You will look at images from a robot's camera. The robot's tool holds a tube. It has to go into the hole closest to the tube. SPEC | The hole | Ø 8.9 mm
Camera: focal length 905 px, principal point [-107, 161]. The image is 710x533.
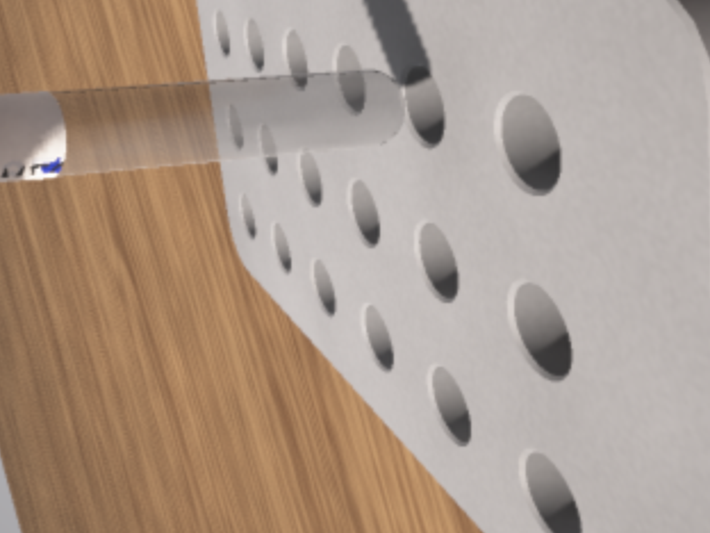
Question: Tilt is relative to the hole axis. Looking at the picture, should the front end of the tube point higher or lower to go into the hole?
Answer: higher

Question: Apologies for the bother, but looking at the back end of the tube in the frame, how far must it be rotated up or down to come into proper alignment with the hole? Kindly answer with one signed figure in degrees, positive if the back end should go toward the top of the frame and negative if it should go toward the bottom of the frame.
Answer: -6°

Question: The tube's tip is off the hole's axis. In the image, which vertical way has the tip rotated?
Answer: Down

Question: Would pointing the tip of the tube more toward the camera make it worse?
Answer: No

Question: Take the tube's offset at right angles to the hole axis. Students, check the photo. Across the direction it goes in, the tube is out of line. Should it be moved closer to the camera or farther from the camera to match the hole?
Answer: Farther

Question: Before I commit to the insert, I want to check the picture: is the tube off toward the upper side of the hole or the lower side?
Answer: It's off toward the upper side in the picture.

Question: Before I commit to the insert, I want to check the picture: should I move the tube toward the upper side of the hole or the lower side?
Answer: Move it toward the lower side in the picture.

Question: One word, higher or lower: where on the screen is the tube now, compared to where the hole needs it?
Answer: higher
